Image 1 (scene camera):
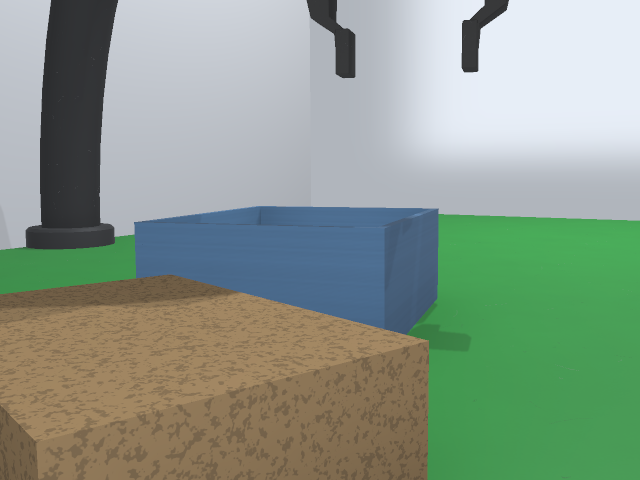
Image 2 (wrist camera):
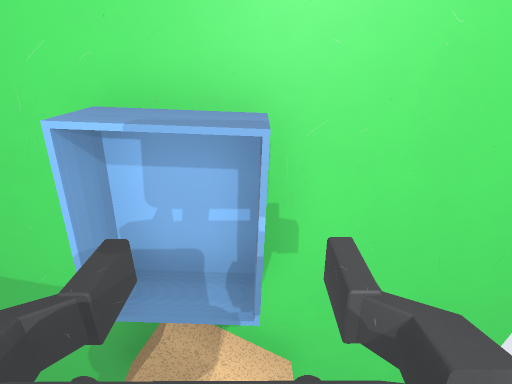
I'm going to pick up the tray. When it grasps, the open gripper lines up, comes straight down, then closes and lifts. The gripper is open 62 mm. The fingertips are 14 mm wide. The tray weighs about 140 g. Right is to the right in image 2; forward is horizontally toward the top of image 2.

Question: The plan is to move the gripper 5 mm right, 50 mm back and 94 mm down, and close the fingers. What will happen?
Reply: It's held firmly, and lifts cleanly.

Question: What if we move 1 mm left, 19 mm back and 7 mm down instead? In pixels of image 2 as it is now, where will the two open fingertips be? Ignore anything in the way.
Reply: (145, 292) and (312, 291)

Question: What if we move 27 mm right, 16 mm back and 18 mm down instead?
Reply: (225, 266) and (381, 265)

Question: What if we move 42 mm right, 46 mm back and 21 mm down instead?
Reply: (261, 319) and (401, 319)

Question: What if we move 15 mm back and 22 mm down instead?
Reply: (159, 260) and (310, 259)

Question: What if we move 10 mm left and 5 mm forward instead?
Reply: (101, 247) and (296, 246)

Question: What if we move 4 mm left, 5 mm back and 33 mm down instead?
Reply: (156, 224) and (300, 223)

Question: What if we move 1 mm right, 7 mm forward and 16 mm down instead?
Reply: (149, 218) and (320, 216)

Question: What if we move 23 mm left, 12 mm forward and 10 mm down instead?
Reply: (72, 214) and (254, 212)
